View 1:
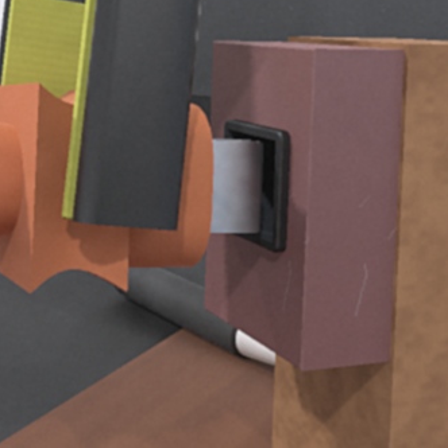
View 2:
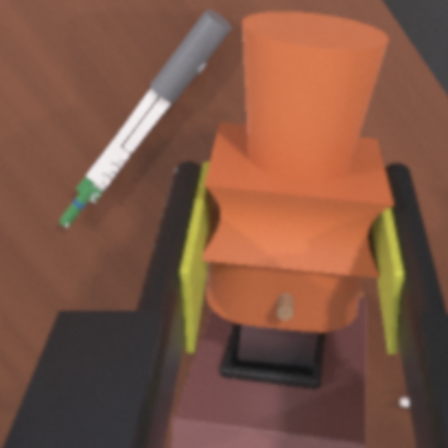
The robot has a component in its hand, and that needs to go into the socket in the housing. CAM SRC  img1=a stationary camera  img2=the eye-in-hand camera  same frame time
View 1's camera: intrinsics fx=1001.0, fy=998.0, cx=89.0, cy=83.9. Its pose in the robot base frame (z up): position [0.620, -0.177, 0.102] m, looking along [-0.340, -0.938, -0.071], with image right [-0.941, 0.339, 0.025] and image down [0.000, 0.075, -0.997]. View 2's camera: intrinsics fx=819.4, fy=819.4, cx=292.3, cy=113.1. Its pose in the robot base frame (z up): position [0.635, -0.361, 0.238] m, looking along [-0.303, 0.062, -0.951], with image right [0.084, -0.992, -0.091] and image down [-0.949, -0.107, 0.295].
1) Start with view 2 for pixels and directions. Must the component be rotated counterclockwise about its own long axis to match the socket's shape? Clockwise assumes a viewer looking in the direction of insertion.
No

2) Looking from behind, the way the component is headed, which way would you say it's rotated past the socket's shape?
Counterclockwise.

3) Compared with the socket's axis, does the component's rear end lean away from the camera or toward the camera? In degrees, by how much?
2.7 degrees toward

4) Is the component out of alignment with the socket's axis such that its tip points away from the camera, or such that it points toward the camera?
Away

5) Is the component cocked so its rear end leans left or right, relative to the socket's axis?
Right

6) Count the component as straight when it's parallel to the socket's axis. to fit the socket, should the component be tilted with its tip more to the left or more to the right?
right

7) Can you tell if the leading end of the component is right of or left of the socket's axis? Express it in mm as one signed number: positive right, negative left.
0.1
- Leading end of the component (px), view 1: (242, 183)
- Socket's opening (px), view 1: (248, 183)
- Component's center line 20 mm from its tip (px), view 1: (147, 182)
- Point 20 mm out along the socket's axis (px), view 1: (155, 186)
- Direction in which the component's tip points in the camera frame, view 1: [0.95, 0.05, 0.31]
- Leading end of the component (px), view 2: (276, 341)
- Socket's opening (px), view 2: (275, 346)
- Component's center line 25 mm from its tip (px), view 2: (287, 249)
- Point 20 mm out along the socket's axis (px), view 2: (282, 271)
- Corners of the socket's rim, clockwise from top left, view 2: (241, 319), (318, 329), (313, 376), (228, 365)
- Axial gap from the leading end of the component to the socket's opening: 1.4 mm
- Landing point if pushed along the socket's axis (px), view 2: (275, 346)
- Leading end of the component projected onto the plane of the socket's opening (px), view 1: (248, 183)

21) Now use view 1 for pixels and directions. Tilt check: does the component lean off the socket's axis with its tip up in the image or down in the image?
Down
